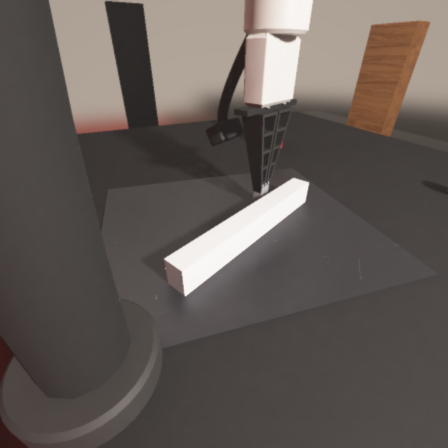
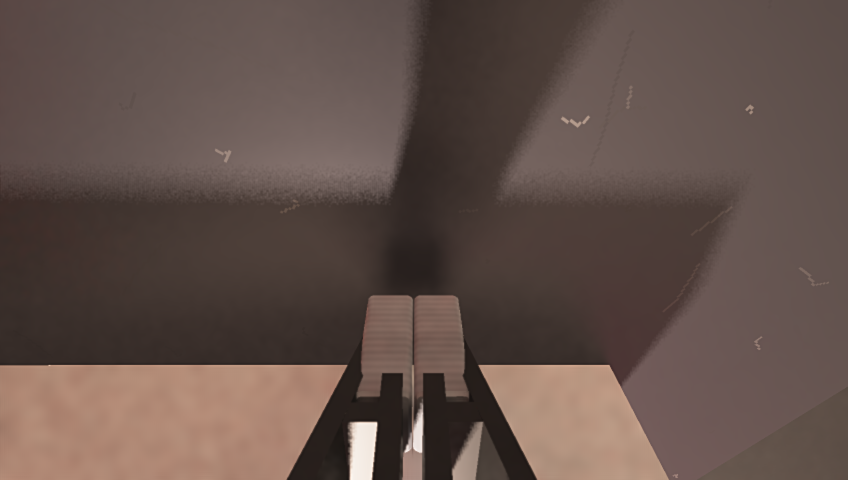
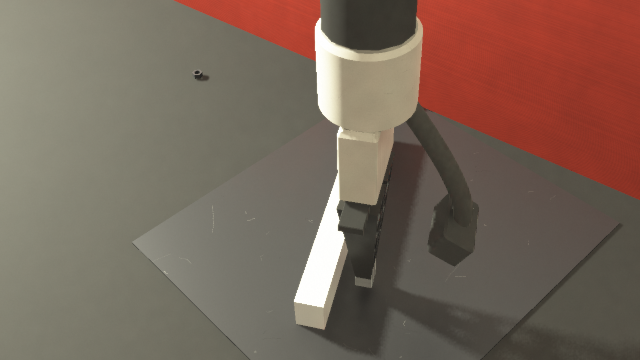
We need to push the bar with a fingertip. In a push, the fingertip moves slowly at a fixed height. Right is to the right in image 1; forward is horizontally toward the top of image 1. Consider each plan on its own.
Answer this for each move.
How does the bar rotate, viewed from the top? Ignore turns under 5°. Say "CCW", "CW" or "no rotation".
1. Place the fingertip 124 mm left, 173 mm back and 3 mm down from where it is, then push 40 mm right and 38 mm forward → no rotation
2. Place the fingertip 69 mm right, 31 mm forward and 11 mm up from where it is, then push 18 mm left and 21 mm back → no rotation
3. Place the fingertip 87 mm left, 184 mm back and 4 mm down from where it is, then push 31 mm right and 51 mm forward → no rotation
